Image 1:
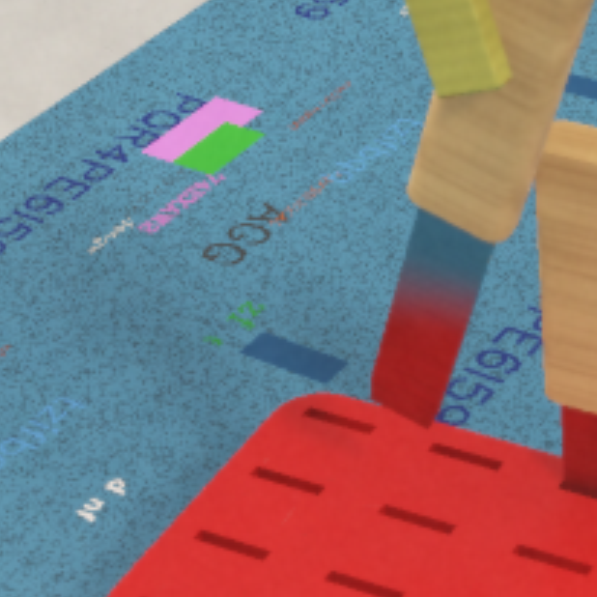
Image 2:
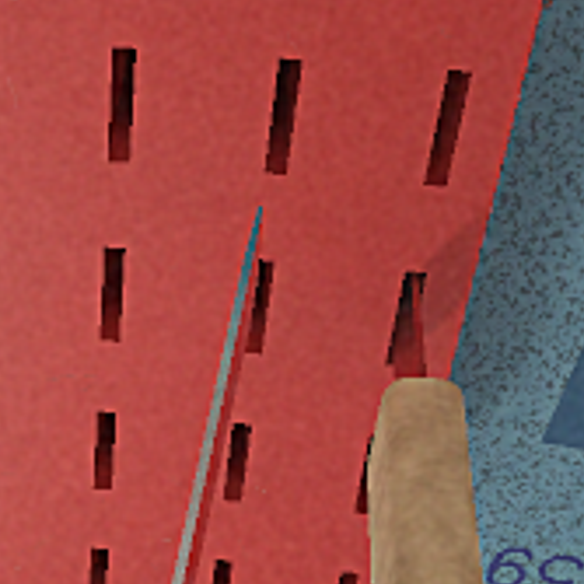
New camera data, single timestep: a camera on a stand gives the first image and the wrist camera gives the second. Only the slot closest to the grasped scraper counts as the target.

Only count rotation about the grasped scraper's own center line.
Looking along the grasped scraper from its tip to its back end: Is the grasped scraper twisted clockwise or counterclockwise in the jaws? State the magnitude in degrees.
4.9° clockwise
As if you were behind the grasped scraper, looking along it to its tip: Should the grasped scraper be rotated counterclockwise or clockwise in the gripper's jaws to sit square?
clockwise
